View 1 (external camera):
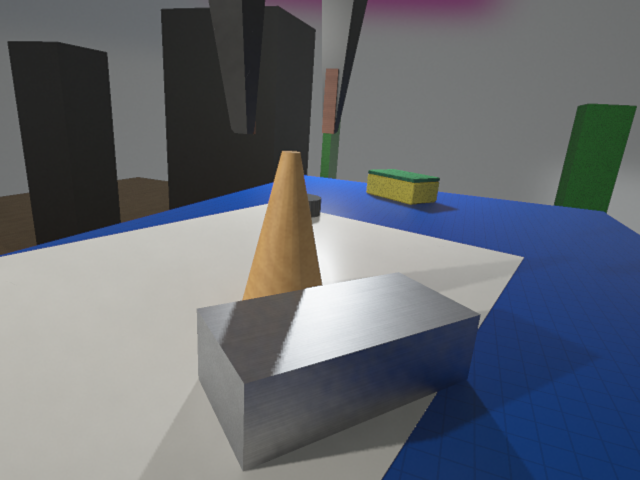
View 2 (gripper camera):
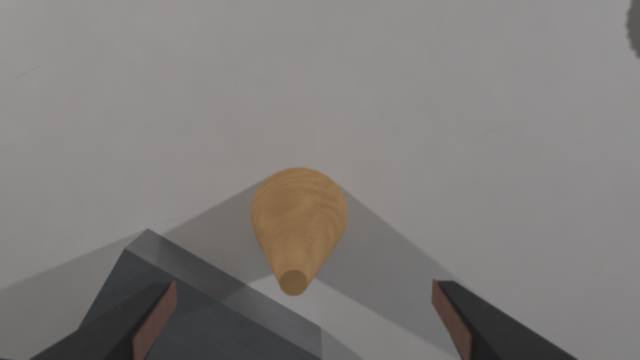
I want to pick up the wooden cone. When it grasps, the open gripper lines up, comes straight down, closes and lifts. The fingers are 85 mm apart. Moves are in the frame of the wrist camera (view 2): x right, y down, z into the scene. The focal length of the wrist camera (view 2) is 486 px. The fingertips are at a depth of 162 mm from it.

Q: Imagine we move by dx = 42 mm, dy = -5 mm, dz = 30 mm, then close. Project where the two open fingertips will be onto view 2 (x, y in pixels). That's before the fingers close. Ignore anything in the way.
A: [304, 260] and [518, 259]

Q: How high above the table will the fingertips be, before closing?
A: 73 mm

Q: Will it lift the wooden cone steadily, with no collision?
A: No

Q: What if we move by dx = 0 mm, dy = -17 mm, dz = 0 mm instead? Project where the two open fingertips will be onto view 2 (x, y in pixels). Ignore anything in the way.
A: [176, 240] and [431, 239]

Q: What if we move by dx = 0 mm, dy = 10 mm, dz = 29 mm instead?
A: [198, 300] and [414, 298]

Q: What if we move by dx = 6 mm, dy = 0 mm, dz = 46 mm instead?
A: [223, 267] and [421, 266]

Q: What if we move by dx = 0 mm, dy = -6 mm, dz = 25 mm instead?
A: [196, 262] and [416, 261]
